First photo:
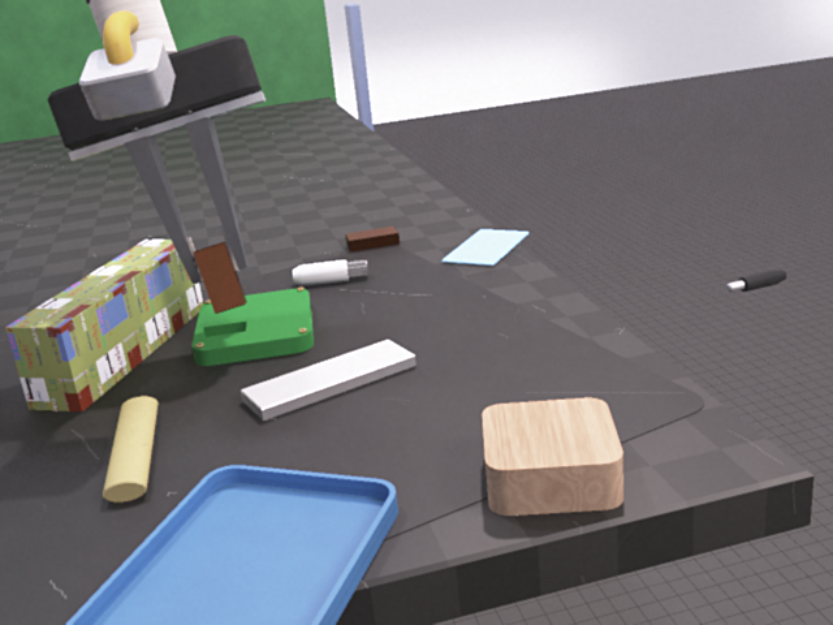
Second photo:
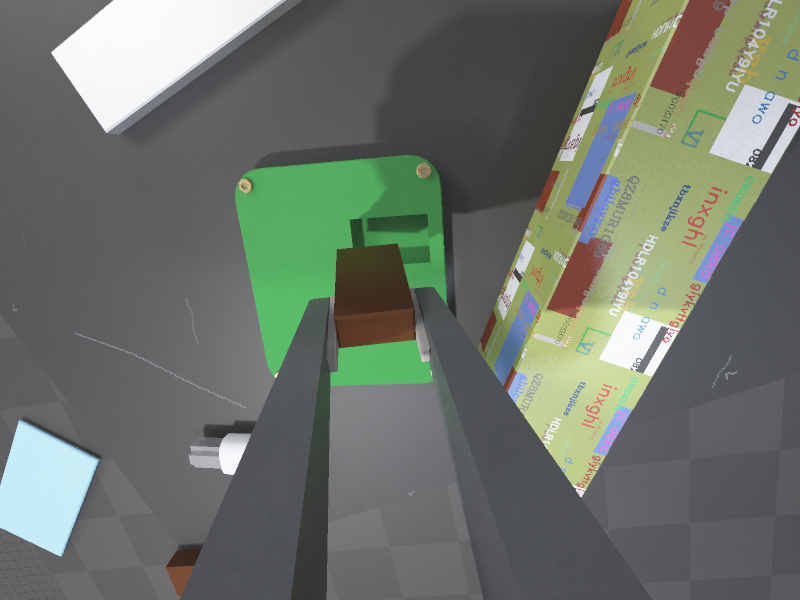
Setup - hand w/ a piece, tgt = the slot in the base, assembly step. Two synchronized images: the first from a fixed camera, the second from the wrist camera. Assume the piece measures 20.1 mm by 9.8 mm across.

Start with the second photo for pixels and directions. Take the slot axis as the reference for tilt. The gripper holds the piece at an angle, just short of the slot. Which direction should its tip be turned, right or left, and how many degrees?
Right, 11 degrees

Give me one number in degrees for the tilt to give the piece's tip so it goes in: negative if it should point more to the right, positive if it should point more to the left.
-11°

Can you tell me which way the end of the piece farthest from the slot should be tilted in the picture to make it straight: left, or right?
Left

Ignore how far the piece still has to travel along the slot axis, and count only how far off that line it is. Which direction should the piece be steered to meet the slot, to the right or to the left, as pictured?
It should be steered to the right.

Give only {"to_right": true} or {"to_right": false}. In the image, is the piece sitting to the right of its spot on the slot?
{"to_right": false}

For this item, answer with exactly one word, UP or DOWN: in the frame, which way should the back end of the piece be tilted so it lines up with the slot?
UP

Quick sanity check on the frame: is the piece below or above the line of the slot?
Below

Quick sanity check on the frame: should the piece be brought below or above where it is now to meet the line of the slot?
Above

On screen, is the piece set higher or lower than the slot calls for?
lower
